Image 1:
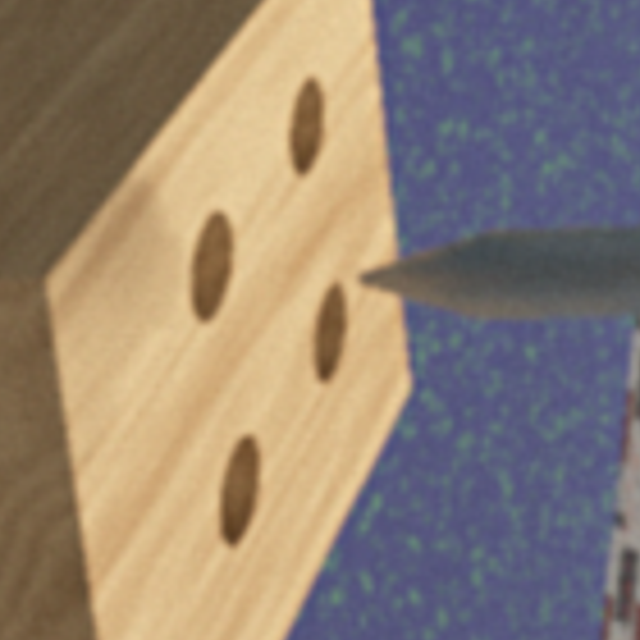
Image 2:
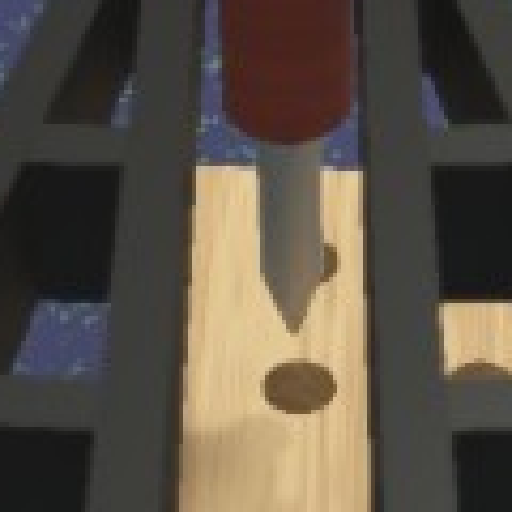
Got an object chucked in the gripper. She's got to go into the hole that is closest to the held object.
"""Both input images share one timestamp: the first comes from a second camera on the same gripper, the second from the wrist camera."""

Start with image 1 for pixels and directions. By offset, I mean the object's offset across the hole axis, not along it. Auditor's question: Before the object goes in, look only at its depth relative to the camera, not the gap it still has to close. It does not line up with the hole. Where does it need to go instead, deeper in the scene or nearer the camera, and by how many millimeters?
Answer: Deeper in the scene, 1.8 mm

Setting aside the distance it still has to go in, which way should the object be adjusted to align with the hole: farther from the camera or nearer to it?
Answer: Farther

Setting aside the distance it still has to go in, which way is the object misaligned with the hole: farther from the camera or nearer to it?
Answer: Nearer

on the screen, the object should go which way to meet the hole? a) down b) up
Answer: b

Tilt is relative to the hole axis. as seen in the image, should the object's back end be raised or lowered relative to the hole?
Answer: it should be lowered.
